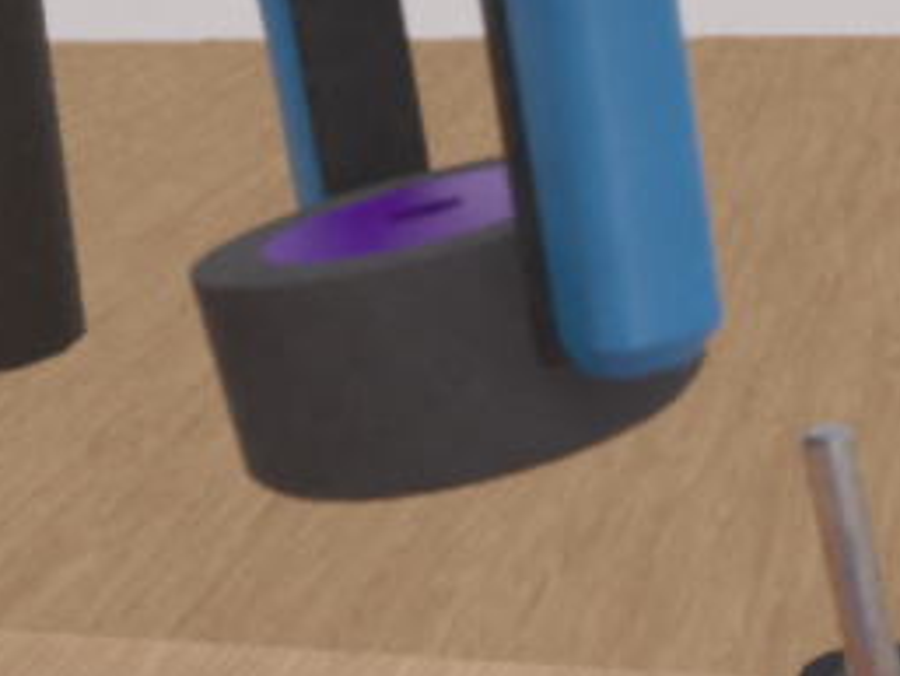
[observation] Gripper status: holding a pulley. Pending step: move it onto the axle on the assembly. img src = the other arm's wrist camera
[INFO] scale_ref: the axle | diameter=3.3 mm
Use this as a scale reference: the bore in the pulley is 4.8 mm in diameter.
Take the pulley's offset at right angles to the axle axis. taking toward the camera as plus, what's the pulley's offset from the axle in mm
-2.4 mm
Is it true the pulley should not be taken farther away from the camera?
Yes
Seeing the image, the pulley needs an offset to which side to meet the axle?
The right
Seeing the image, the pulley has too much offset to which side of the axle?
The left
